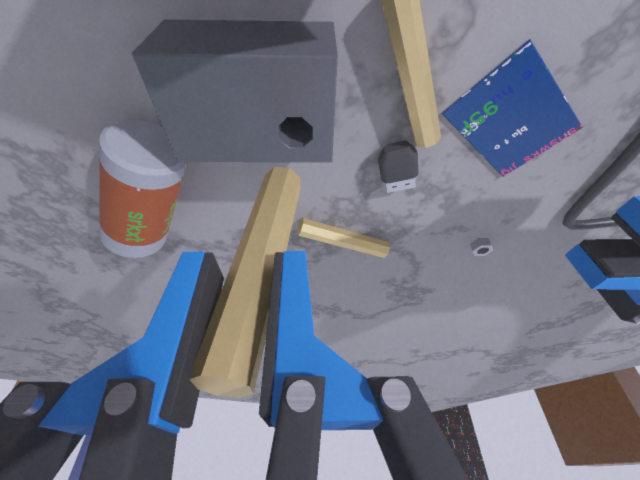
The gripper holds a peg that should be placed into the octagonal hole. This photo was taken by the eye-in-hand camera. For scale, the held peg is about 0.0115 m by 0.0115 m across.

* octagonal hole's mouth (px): (295, 133)
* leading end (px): (283, 181)
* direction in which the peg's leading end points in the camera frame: [0.09, -0.72, 0.69]
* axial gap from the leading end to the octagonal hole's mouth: 23.3 mm
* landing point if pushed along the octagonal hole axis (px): (286, 141)
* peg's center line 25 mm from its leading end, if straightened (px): (277, 240)
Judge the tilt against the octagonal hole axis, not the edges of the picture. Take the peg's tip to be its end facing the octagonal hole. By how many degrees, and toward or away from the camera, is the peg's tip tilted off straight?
3 degrees, away from the camera.
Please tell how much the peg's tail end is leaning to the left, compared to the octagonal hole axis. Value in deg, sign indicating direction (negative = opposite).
7
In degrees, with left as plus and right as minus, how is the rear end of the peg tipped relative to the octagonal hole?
+7°
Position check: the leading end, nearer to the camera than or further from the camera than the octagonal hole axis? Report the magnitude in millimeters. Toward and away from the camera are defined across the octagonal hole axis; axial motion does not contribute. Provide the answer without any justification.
3.9 mm further
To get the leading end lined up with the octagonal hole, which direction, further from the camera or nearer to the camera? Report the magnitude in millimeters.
3.9 mm nearer
